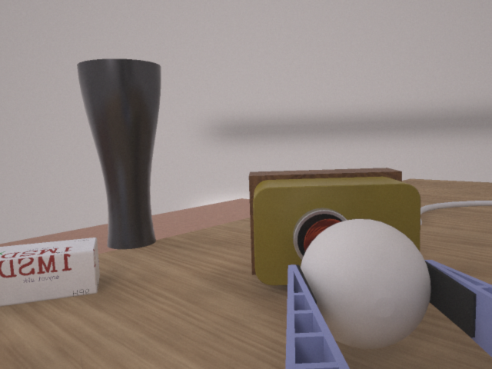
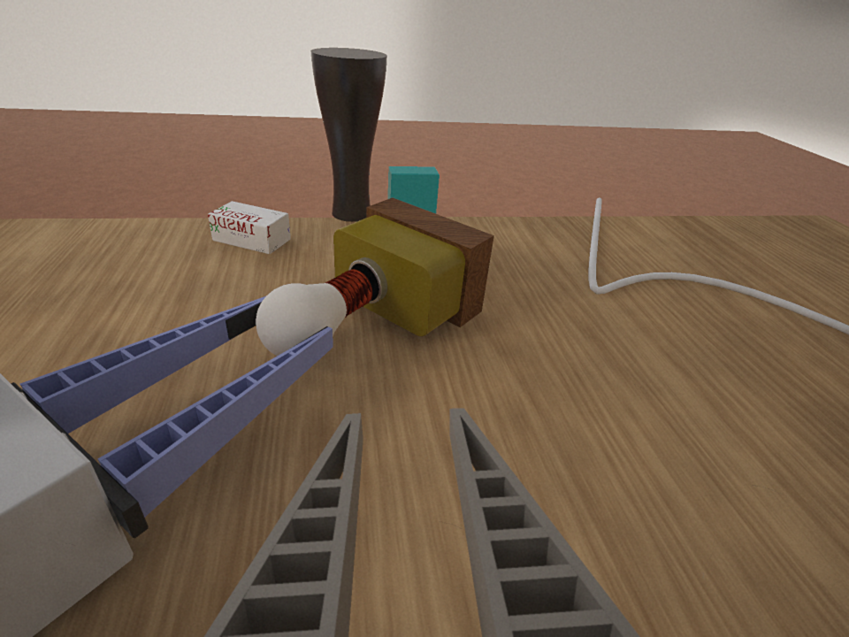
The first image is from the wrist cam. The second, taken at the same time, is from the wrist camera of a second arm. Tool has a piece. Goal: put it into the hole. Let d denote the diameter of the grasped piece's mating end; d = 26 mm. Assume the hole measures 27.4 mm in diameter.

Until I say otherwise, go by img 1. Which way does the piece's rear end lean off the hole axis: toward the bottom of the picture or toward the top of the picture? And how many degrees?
0°
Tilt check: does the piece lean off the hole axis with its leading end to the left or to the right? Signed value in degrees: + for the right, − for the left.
-3
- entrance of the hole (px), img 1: (324, 239)
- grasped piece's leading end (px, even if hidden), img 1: (328, 243)
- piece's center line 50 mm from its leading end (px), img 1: (358, 277)
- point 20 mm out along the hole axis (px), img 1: (330, 250)
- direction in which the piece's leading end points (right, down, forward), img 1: [-0.02, -0.11, 0.99]
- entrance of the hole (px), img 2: (364, 282)
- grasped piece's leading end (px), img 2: (358, 286)
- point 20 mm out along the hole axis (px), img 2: (342, 293)
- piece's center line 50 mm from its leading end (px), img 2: (302, 318)
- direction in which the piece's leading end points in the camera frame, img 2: [0.58, -0.43, 0.70]
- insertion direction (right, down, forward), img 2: [0.62, -0.41, 0.67]
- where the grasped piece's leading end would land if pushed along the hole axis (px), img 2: (365, 283)
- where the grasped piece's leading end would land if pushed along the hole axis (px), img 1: (326, 239)
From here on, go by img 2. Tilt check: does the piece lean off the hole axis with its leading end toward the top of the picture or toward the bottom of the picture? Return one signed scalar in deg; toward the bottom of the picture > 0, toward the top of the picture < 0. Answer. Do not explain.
-2
